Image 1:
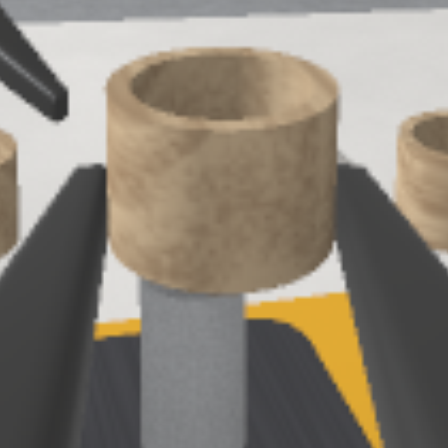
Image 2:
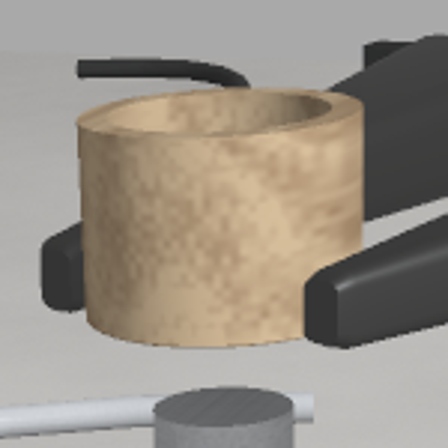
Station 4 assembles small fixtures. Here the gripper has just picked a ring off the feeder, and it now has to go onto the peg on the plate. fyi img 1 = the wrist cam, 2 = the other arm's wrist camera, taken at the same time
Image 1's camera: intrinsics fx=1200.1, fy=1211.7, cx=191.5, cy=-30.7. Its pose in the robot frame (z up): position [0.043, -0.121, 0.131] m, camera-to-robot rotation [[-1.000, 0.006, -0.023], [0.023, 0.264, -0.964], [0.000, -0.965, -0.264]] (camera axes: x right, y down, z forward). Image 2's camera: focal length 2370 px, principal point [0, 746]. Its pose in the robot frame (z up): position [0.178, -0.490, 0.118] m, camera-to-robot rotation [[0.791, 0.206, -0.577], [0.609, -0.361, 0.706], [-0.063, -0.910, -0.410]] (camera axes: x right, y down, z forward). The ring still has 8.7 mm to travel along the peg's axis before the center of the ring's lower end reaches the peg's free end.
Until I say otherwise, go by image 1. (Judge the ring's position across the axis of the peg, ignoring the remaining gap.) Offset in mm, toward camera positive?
6.1 mm
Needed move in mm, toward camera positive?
-6.1 mm
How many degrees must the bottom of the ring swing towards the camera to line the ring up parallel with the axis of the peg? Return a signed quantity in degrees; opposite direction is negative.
0.0
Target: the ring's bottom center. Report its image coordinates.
[221, 236]
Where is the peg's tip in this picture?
[193, 271]
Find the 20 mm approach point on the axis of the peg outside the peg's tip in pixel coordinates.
[193, 141]
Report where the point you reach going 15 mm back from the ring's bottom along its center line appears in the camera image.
[221, 134]
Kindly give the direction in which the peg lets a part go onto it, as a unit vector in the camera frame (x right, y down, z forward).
[0.00, 0.96, 0.26]
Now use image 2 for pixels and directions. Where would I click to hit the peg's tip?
[223, 406]
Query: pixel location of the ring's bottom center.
[223, 312]
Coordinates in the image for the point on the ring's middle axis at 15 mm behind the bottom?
[220, 176]
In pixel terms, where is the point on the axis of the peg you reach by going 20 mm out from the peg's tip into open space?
[218, 225]
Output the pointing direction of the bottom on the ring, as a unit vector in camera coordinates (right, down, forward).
[0.06, 0.91, 0.41]
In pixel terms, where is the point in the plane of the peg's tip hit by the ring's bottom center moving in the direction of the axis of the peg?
[225, 388]
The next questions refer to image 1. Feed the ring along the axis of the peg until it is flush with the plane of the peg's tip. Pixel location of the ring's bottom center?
[220, 293]
